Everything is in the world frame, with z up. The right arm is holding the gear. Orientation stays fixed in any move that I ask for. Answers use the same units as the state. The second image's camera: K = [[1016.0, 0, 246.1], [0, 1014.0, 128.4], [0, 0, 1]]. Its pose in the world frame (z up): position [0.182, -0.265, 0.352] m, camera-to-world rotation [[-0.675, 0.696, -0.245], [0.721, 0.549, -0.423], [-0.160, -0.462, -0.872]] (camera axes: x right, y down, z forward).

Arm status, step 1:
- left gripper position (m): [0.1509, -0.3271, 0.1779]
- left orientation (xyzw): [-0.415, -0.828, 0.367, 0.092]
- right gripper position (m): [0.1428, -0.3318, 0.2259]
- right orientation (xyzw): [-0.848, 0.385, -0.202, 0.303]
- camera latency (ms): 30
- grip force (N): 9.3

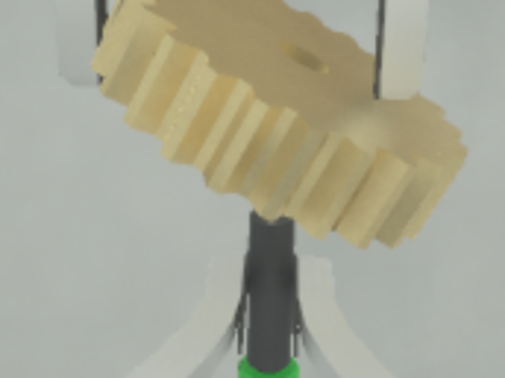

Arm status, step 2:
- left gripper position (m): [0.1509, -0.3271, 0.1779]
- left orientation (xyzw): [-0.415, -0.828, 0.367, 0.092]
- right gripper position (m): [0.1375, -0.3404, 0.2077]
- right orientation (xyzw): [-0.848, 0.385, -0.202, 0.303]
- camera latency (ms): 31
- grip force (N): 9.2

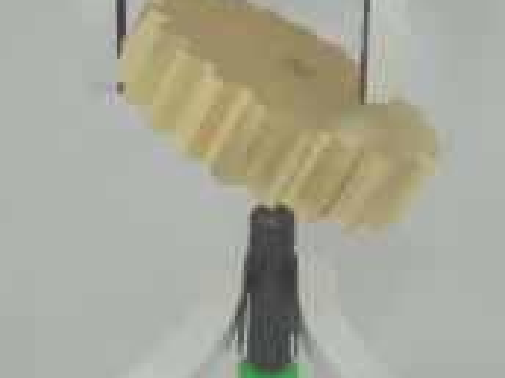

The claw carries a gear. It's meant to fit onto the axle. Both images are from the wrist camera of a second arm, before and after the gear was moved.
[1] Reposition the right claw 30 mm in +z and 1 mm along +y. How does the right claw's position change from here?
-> [0.0000, 0.0010, 0.0300]

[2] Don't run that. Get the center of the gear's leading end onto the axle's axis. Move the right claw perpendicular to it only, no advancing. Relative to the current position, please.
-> [-0.0014, 0.0018, -0.0002]
